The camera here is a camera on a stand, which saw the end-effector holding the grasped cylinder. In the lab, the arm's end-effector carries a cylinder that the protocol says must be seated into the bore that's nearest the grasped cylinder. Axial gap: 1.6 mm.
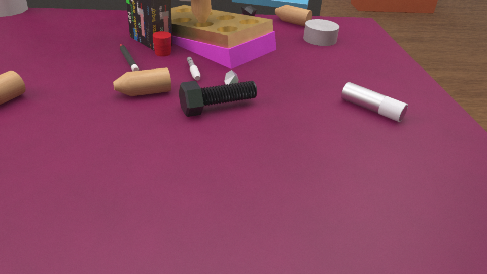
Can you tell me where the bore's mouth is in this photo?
(203, 24)
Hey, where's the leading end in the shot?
(202, 22)
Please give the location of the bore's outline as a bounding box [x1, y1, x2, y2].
[193, 21, 213, 27]
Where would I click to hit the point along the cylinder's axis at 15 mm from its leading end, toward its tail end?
(201, 11)
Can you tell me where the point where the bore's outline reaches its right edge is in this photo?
(213, 23)
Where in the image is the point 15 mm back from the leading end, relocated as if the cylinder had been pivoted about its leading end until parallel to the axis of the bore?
(201, 11)
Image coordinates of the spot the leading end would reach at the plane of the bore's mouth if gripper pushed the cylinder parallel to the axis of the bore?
(202, 23)
